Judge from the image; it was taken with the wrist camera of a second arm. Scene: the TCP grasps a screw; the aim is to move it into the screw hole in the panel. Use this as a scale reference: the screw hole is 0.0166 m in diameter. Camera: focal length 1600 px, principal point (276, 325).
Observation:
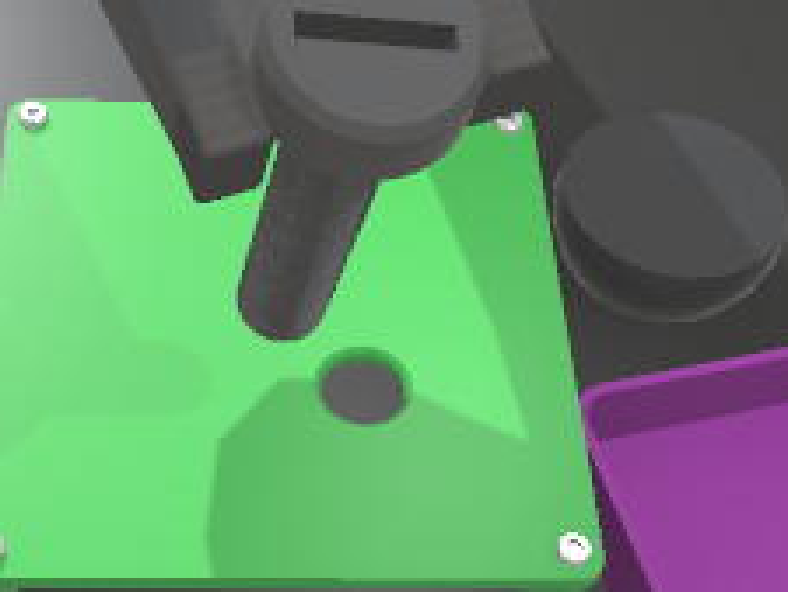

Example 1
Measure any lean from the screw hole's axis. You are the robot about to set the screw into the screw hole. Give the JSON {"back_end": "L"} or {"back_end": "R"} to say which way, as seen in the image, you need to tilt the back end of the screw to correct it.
{"back_end": "L"}

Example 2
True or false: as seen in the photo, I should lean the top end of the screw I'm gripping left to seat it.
True

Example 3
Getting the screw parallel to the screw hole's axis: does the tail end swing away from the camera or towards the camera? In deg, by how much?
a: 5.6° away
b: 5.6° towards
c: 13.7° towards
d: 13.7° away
d

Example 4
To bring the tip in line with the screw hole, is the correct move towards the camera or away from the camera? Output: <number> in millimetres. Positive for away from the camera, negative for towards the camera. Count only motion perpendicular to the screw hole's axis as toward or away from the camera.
9.0

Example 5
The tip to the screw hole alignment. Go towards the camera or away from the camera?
Away
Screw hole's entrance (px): (363, 385)
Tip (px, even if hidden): (280, 302)
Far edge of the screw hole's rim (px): (366, 351)
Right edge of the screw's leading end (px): (322, 308)
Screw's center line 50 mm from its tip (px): (332, 157)
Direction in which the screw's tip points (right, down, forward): [-0.14, 0.40, 0.90]
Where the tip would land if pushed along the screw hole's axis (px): (273, 415)
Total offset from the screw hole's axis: 18.7 mm
